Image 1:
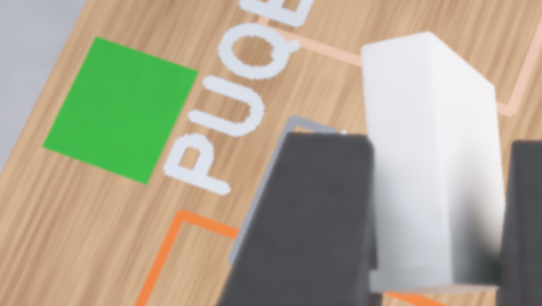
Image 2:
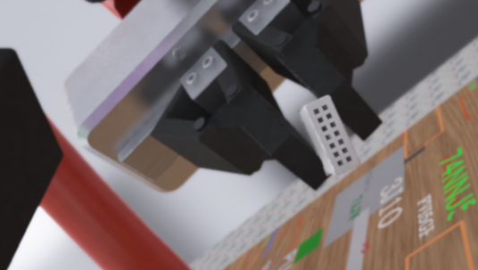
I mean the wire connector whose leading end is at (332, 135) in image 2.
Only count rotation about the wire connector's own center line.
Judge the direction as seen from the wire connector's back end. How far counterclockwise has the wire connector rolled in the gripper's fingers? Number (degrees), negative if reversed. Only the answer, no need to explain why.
21
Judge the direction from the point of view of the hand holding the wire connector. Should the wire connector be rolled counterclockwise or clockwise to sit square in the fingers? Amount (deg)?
21° clockwise
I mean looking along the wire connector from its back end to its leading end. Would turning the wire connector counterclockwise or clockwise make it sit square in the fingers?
Clockwise
